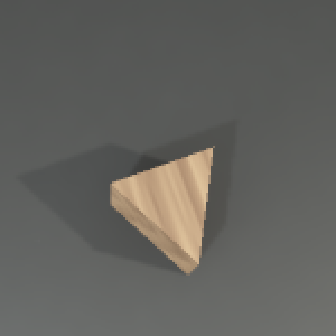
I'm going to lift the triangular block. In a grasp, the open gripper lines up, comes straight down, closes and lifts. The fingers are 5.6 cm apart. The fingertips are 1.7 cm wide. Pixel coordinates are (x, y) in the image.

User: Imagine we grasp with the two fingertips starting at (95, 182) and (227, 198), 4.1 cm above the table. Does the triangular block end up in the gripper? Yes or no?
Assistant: No
